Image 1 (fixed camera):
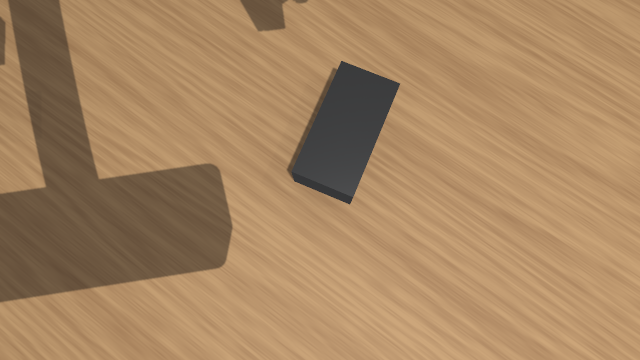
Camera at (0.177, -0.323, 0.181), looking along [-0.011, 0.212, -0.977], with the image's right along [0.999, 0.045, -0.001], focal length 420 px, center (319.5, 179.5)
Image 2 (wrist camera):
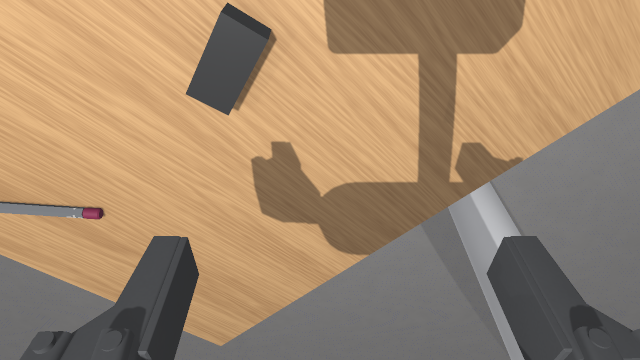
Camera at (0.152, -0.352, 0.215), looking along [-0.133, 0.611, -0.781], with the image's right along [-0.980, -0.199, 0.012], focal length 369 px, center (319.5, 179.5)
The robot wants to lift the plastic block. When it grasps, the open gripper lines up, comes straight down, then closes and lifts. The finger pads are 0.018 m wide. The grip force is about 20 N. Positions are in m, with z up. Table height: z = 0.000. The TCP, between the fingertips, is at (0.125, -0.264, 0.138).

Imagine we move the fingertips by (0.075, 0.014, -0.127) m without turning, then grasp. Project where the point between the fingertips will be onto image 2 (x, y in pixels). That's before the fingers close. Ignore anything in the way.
(199, 84)

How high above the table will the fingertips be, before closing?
0.012 m

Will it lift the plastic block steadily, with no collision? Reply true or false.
true

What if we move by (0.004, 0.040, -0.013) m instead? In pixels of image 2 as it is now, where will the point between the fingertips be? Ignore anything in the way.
(310, 292)

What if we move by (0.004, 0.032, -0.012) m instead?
(314, 281)

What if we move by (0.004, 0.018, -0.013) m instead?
(319, 257)

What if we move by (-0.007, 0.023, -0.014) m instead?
(346, 268)

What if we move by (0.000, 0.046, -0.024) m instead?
(316, 279)

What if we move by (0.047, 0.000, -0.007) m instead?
(199, 219)

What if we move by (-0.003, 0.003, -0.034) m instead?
(345, 193)
